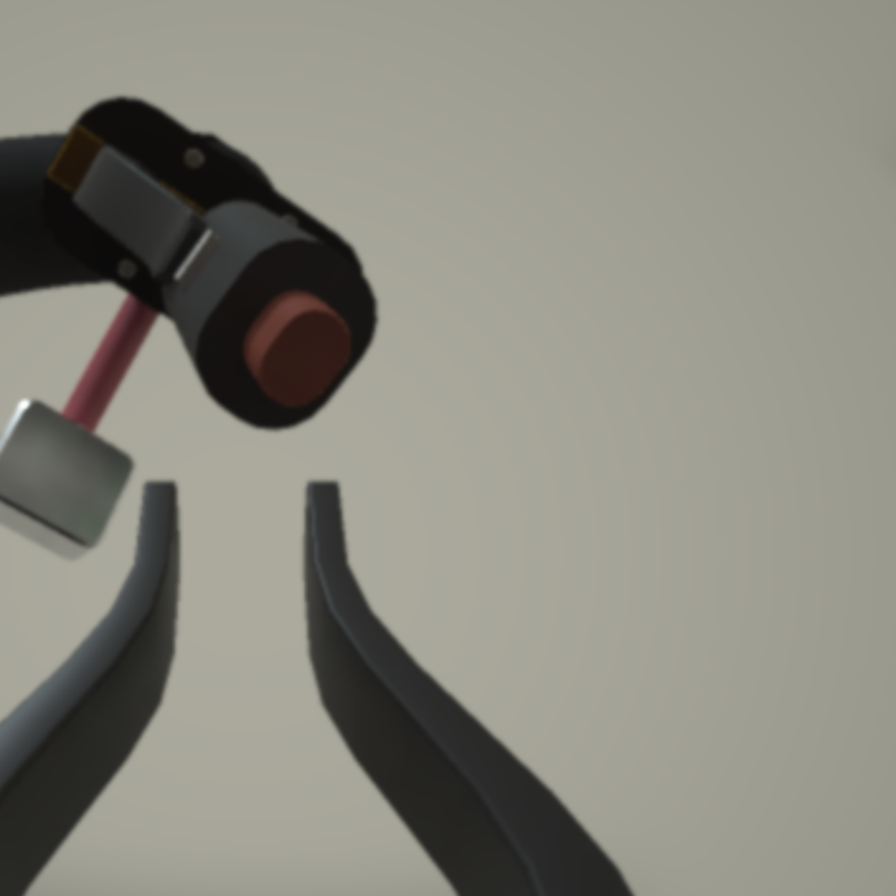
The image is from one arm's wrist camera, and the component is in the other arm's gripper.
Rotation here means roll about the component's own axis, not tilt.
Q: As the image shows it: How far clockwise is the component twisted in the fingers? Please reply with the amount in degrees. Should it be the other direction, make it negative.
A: 4
